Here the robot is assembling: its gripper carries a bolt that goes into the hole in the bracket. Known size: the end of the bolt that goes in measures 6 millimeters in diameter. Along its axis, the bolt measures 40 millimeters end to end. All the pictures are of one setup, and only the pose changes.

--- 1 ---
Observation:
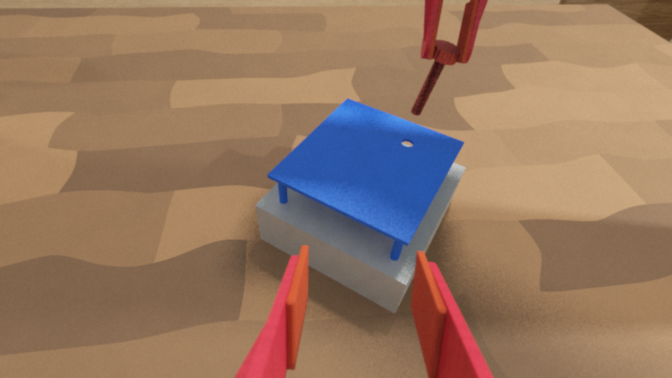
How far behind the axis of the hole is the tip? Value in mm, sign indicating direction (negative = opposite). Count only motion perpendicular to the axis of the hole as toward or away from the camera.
-2
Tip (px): (415, 112)
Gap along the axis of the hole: 23 mm

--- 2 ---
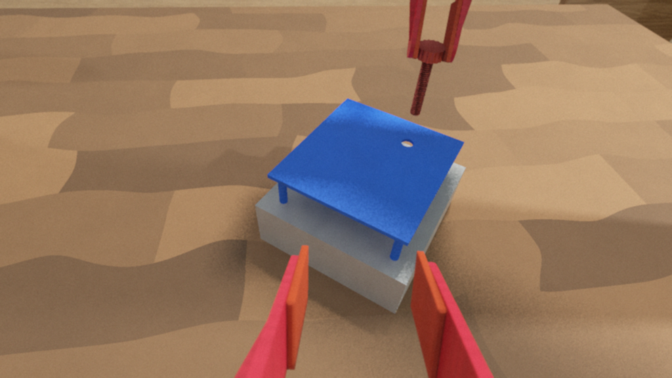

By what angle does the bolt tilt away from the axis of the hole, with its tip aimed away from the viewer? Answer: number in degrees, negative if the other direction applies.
0

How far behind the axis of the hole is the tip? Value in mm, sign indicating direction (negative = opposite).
0
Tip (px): (414, 113)
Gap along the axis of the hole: 22 mm

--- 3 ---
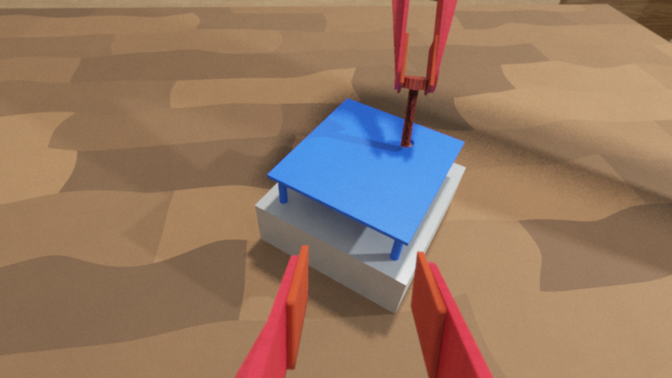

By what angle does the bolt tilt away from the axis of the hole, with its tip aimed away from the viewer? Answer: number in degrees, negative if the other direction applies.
-22

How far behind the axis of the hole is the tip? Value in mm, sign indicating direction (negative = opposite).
-8
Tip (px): (404, 146)
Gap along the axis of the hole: 3 mm

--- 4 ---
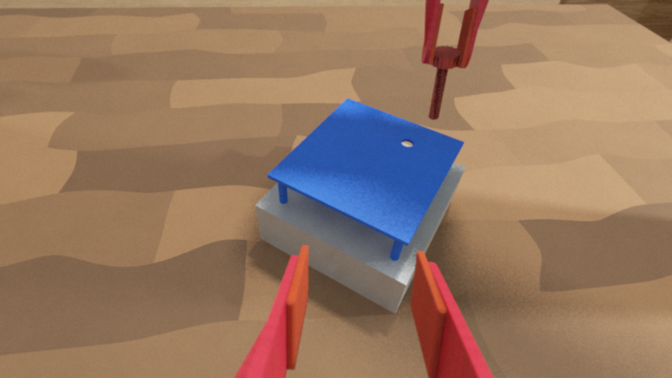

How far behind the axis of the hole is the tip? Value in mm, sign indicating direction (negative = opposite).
6
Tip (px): (433, 117)
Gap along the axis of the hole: 18 mm

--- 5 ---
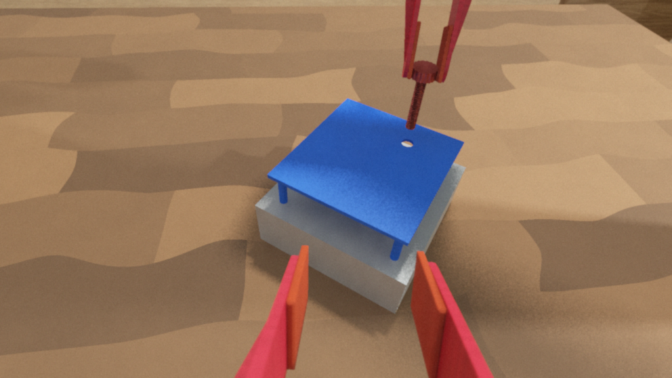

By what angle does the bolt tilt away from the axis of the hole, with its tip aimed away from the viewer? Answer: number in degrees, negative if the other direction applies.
0

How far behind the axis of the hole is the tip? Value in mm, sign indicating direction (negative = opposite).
4
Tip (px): (410, 127)
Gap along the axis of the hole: 8 mm

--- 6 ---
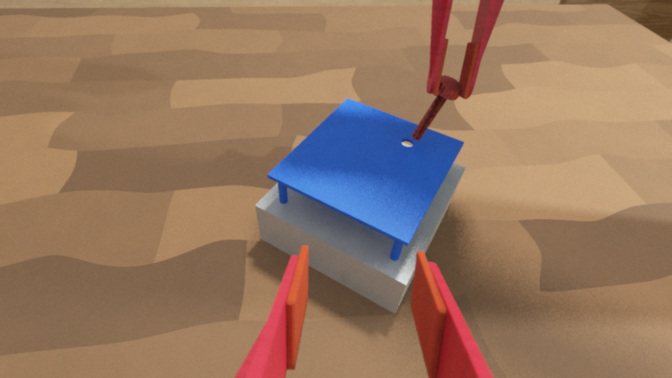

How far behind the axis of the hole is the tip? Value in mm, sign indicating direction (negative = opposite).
2
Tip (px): (415, 137)
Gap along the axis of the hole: 4 mm

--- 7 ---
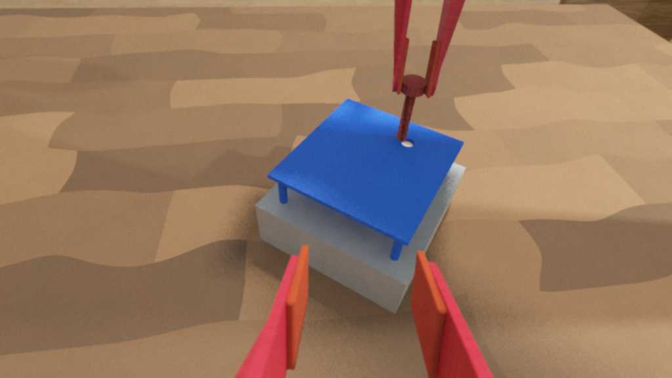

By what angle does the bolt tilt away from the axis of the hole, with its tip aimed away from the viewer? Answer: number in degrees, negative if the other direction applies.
0

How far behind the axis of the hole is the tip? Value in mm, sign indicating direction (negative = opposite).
1
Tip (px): (400, 138)
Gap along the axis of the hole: 1 mm

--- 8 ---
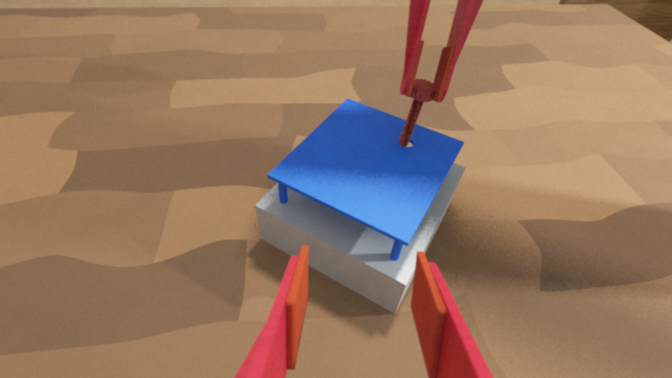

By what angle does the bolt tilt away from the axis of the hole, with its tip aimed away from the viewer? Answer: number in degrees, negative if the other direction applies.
-3

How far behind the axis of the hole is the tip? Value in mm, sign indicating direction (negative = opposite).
-3
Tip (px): (403, 143)
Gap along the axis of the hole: 1 mm
